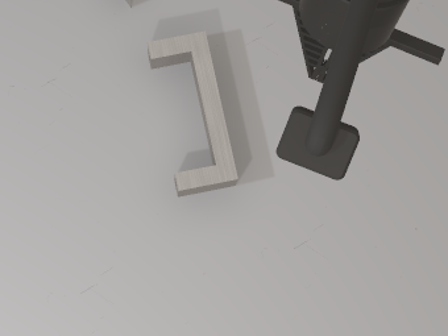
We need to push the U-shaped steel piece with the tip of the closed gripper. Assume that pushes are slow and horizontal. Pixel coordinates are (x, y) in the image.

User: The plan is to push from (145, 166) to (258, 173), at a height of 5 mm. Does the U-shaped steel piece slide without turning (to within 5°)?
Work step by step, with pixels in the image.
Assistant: In the image, it goes mostly right.
The center of mass is at (201, 112).
The push's line passes below the center of mass.
Pushing right, below the center of mass, turns it counterclockwise.
Answer: No
